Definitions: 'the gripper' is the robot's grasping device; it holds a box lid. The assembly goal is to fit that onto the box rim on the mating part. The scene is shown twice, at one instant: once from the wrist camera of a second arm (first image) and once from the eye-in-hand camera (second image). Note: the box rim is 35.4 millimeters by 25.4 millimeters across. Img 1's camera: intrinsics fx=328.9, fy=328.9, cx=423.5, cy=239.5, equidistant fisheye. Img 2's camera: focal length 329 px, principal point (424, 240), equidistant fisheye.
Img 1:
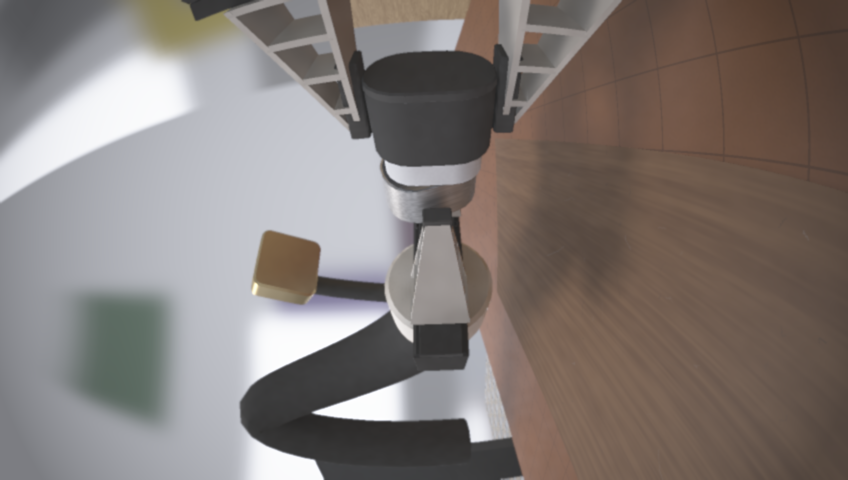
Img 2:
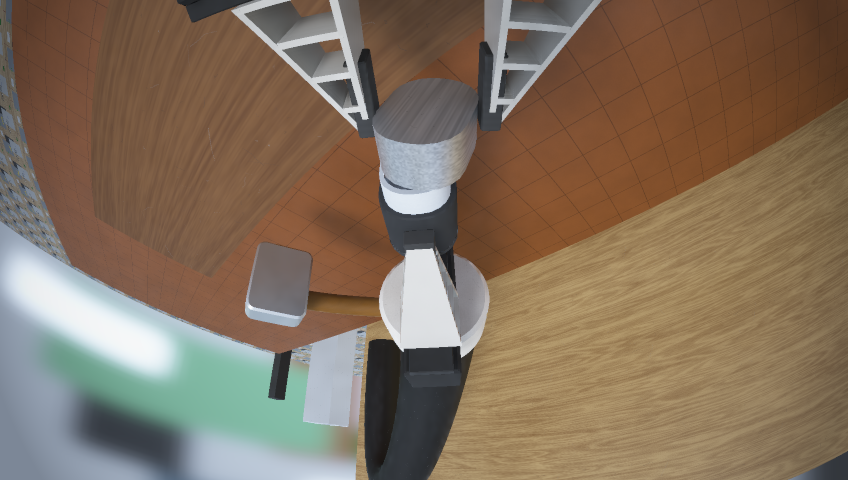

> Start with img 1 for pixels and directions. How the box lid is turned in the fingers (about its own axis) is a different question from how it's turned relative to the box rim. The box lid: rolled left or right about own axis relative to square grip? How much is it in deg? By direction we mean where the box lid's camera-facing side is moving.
22 deg right
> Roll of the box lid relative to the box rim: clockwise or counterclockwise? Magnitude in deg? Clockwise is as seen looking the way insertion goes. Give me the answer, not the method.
22 deg clockwise
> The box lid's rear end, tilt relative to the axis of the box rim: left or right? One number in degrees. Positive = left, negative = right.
0
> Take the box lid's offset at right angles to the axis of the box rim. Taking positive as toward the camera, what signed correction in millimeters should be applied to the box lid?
+6.2 mm
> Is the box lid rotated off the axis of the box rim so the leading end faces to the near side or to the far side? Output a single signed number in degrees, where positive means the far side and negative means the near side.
-2
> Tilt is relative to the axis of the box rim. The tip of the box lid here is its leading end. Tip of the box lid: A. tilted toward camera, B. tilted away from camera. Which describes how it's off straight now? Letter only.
A
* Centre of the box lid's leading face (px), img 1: (428, 160)
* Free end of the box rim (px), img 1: (433, 160)
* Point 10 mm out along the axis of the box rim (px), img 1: (434, 179)
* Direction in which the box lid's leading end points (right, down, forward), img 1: [-0.05, -0.55, -0.84]
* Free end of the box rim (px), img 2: (414, 159)
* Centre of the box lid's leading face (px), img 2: (430, 150)
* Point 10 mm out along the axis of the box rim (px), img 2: (411, 137)
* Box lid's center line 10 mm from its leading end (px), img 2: (428, 128)
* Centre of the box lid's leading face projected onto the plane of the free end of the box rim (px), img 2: (431, 161)
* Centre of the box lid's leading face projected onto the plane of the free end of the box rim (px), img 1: (428, 150)
